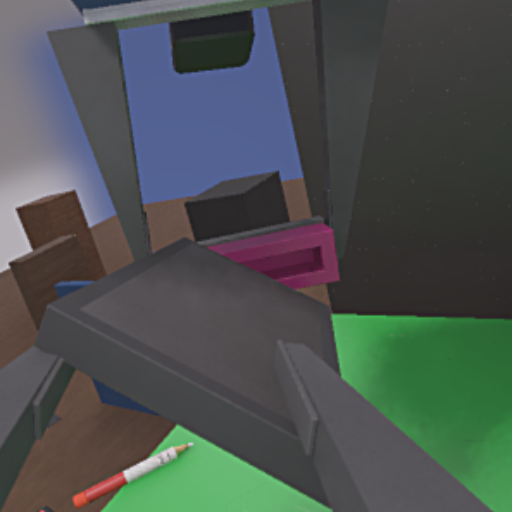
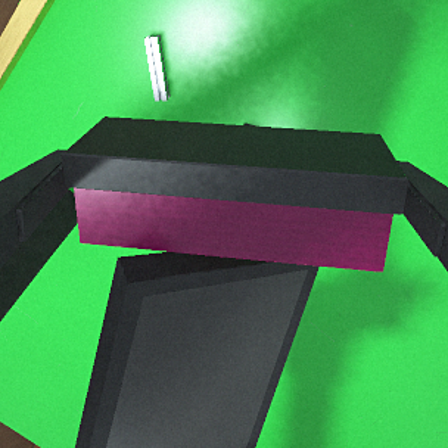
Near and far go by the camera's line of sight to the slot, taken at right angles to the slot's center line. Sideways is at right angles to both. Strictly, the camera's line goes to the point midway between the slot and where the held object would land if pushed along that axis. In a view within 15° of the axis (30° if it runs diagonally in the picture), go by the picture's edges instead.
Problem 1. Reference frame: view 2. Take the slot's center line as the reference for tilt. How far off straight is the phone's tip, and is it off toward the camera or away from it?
6°, away from the camera

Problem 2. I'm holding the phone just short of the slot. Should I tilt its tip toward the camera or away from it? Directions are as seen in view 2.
Toward the camera.

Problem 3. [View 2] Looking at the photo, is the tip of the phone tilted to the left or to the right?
To the right.

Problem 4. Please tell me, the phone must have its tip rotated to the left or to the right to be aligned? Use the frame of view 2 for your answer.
To the left.

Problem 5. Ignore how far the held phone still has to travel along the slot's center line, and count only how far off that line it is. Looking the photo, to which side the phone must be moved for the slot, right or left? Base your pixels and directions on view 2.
Left

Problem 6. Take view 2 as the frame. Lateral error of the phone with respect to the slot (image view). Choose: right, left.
Right
